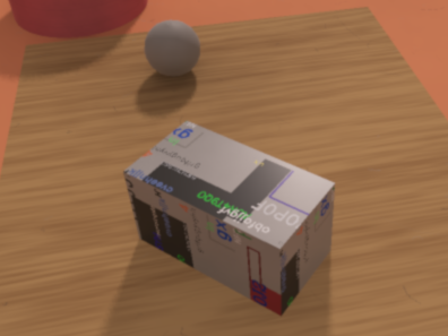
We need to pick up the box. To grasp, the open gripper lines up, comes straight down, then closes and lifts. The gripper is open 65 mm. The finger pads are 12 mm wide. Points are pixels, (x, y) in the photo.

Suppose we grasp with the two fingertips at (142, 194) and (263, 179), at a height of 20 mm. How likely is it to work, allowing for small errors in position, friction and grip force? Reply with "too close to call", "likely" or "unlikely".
unlikely
